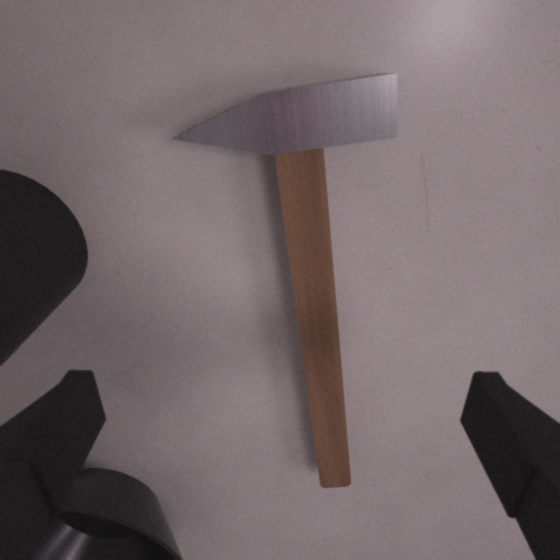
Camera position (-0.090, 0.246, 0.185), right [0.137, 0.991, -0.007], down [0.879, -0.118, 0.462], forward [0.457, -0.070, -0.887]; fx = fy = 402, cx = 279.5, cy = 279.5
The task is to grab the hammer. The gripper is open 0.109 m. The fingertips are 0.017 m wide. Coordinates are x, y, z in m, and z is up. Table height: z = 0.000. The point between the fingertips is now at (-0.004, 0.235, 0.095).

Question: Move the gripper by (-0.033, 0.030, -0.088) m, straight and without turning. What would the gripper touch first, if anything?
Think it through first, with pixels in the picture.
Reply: Path of the gripper's tip: (282, 396) to (339, 193)
Height above the table: 0.095 m to 0.007 m
Nothing is in the way.
Answer: Nothing
